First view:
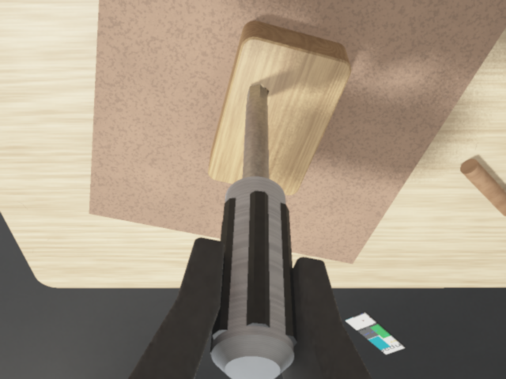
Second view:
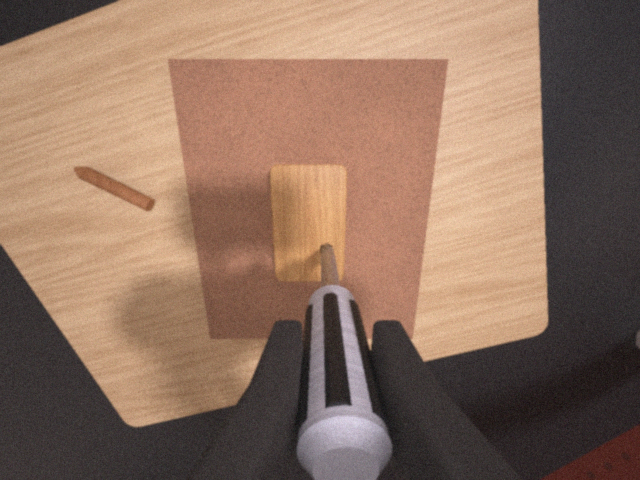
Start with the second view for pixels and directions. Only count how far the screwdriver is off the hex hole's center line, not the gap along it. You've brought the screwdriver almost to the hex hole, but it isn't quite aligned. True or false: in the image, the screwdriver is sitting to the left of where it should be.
False

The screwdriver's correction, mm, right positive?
-0.6 mm

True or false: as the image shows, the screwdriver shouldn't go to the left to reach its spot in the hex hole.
False

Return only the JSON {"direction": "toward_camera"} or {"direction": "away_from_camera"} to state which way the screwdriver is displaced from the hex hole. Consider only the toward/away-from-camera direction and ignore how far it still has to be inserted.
{"direction": "away_from_camera"}

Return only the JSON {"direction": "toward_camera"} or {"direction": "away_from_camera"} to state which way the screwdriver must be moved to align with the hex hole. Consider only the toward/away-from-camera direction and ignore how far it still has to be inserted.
{"direction": "toward_camera"}

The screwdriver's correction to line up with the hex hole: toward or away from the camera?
Toward
